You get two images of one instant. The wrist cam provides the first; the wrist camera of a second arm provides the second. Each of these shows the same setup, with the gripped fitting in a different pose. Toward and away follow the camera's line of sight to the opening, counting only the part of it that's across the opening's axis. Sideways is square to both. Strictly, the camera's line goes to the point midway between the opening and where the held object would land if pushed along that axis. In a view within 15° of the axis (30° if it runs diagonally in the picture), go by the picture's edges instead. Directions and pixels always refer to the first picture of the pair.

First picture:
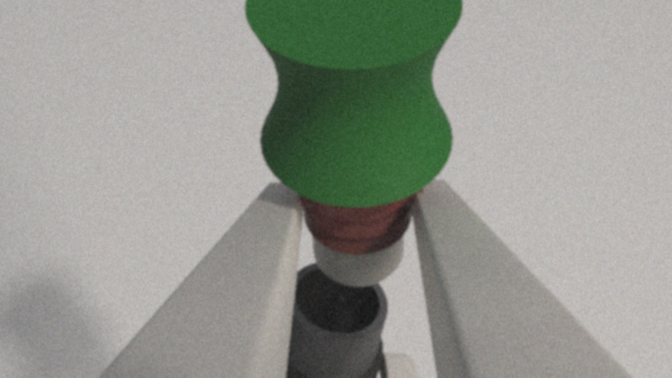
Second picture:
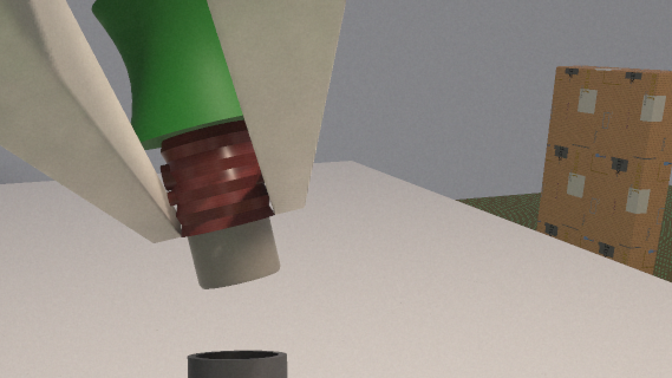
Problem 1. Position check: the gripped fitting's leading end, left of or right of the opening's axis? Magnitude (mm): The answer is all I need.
2 mm right

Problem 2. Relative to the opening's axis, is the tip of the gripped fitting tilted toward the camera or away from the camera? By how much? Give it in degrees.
10° away

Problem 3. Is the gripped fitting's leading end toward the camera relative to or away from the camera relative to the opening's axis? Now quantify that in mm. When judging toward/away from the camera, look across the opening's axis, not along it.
2 mm toward
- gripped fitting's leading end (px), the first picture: (358, 250)
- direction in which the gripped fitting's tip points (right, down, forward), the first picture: [0.03, 0.79, 0.61]
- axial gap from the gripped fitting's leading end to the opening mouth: 16 mm

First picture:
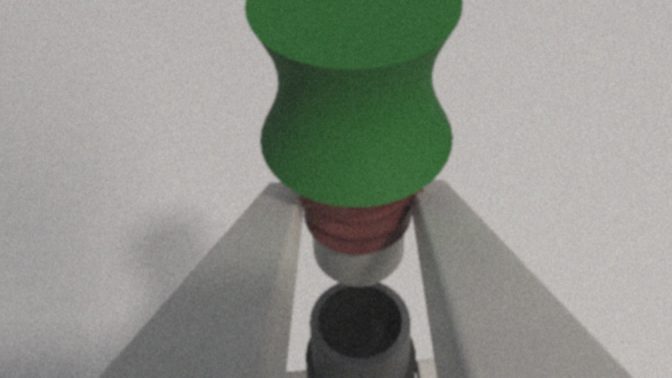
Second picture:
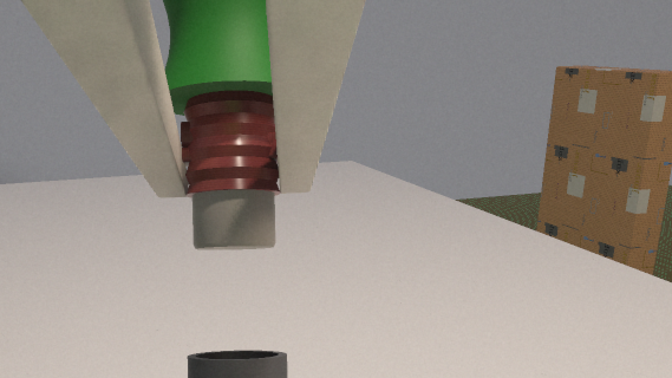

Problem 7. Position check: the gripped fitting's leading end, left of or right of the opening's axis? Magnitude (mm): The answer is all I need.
0 mm

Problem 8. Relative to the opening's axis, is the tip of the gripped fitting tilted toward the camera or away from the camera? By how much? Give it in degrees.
0°

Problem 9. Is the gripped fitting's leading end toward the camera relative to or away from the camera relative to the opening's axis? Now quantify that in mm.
0 mm
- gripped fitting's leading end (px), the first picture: (358, 250)
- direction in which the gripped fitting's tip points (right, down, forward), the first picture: [0.03, 0.79, 0.61]
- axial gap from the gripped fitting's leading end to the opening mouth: 23 mm

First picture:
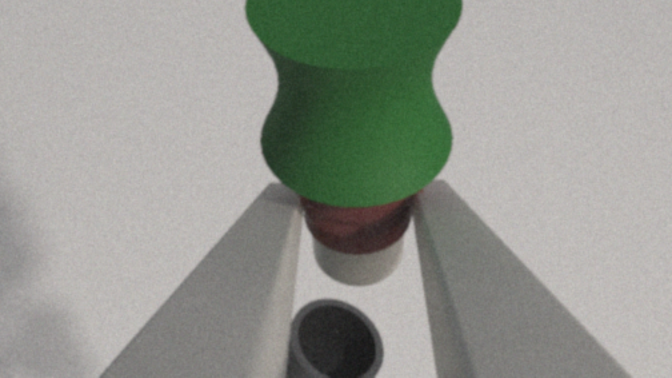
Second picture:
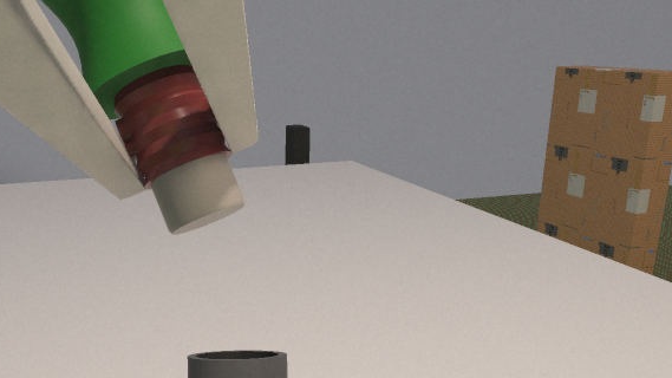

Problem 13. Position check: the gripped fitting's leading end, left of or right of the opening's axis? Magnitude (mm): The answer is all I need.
5 mm left
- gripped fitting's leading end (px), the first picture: (358, 250)
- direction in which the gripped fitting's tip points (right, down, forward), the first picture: [0.03, 0.79, 0.61]
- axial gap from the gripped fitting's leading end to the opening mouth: 29 mm

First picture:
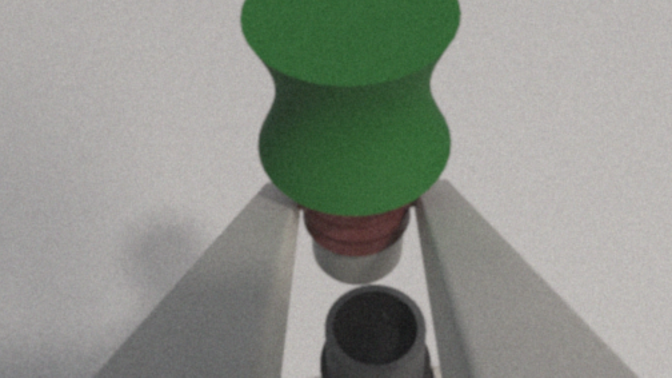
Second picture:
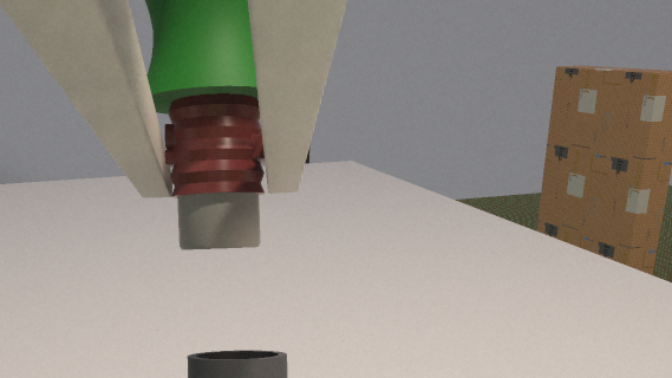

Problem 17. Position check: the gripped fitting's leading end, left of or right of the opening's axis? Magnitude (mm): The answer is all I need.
3 mm left

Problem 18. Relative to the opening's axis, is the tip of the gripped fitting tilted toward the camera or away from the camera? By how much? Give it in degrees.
3° away

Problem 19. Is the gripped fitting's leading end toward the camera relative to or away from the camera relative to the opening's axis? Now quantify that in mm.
2 mm away
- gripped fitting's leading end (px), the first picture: (357, 248)
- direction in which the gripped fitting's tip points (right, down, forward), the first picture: [0.04, 0.76, 0.65]
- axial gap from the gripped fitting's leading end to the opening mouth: 23 mm

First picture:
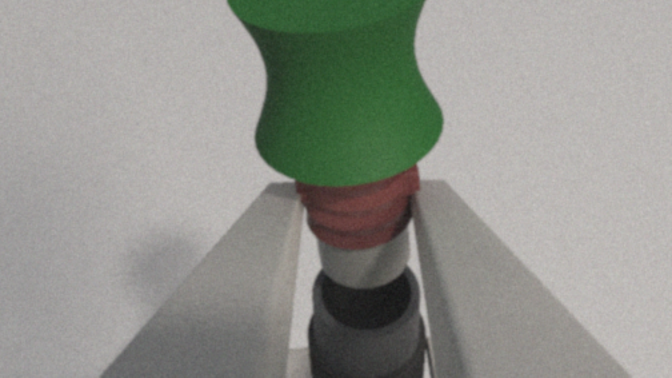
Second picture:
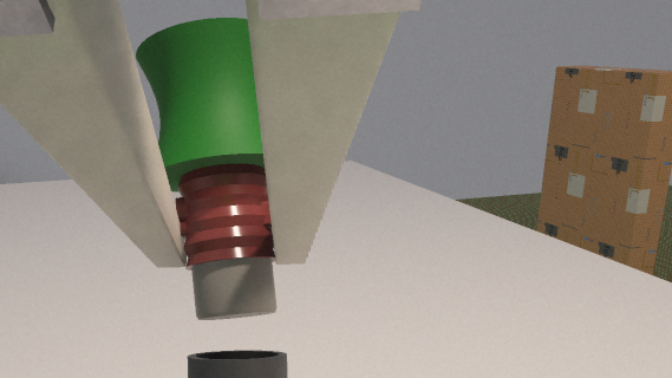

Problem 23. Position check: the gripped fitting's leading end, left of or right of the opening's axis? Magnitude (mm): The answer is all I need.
0 mm

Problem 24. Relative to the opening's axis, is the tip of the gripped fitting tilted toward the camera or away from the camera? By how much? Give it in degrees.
5° toward

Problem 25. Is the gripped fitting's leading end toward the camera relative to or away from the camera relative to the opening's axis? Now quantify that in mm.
2 mm away
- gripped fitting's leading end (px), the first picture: (365, 255)
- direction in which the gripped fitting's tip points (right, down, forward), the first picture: [0.12, 0.86, 0.50]
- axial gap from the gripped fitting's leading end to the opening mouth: 8 mm

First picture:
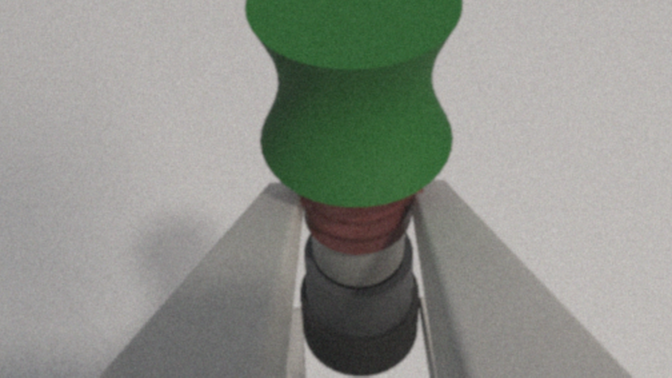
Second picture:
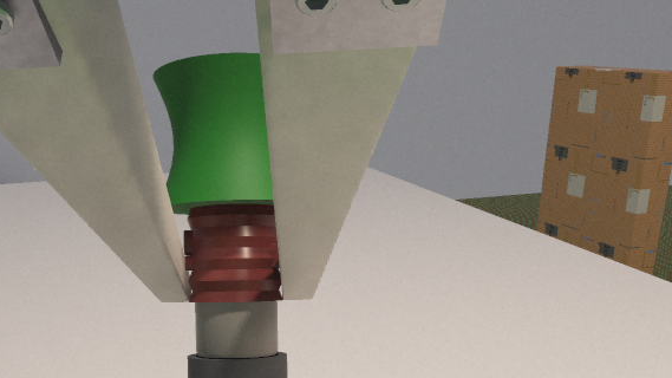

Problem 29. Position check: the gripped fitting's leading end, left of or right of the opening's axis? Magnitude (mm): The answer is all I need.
0 mm

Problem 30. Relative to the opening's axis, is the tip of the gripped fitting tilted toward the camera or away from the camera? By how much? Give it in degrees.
0°

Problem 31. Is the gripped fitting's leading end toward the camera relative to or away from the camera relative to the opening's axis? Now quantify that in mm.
0 mm
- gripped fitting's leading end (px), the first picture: (358, 250)
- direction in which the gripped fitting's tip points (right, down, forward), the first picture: [0.03, 0.79, 0.61]
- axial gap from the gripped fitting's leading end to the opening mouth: 0 mm
